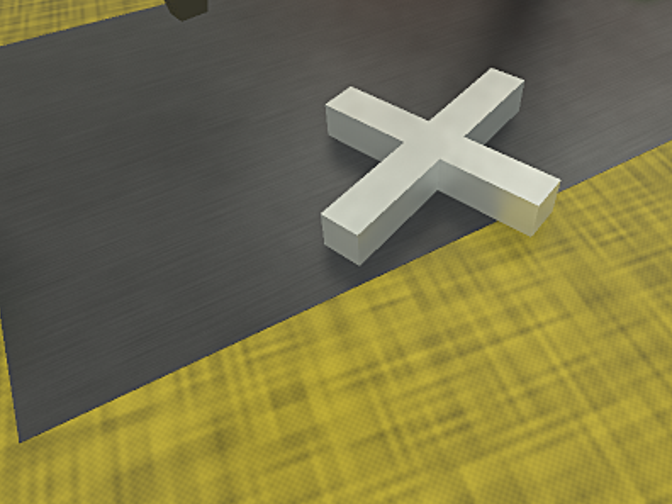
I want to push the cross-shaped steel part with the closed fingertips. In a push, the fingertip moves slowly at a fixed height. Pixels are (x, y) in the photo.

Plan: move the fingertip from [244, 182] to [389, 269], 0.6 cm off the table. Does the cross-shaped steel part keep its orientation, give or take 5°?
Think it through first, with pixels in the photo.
In the photo, it goes mostly right.
The center of mass is at [433, 155].
The push's line passes below the center of mass.
Pushing right, below the center of mass, turns it counterclockwise.
Answer: No.
